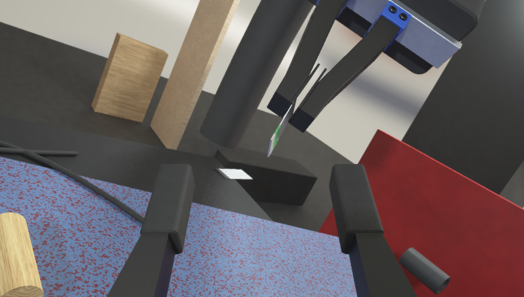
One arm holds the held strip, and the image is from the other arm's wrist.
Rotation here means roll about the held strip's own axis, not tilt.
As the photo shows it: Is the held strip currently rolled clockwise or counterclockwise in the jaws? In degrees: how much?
Counterclockwise, 15°
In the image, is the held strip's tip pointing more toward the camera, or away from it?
Toward
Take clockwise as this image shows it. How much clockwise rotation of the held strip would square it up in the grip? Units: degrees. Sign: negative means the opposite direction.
15
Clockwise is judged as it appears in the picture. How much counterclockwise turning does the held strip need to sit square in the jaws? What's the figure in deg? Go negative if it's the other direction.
-15
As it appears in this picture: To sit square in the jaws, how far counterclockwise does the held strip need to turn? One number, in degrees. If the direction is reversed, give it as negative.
-15
